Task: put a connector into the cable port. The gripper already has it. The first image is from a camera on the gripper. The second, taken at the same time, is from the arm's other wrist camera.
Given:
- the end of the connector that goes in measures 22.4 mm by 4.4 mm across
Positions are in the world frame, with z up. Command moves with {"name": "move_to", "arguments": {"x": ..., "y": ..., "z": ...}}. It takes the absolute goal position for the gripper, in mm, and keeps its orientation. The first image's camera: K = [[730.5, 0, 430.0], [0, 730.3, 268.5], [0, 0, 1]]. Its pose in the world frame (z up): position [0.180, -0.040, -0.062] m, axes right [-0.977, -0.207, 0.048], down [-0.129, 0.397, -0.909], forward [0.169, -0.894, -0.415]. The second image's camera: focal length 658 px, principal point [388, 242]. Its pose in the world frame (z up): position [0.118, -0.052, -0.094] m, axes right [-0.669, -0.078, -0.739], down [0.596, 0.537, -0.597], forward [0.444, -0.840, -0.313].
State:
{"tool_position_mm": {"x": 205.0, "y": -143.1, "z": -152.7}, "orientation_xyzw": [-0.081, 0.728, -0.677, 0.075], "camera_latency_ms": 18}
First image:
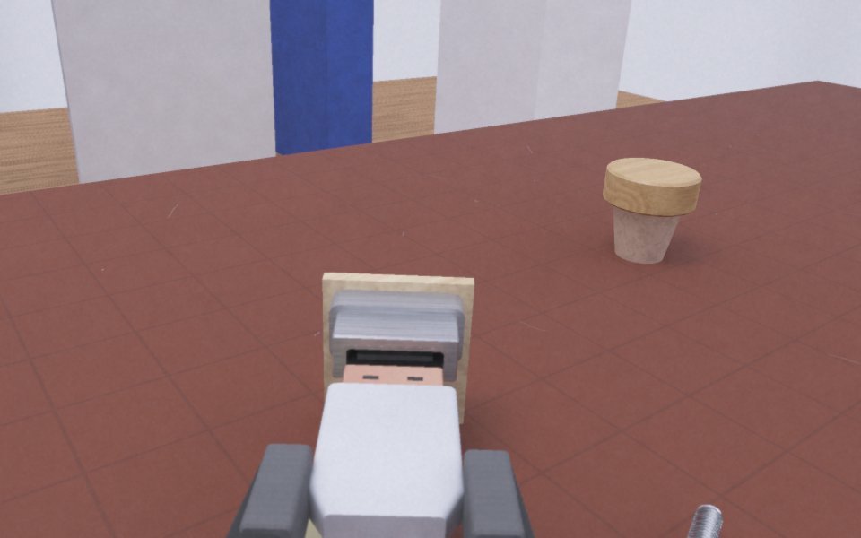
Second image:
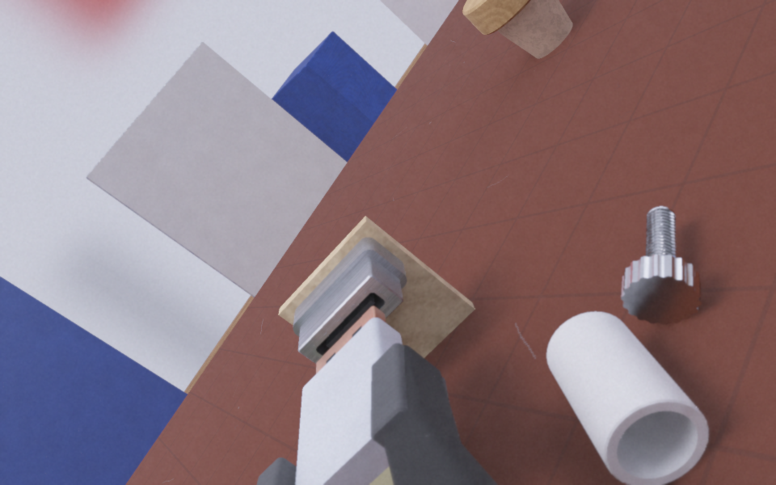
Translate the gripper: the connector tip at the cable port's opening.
{"name": "move_to", "arguments": {"x": 206.2, "y": -149.2, "z": -152.7}}
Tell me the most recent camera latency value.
18 ms
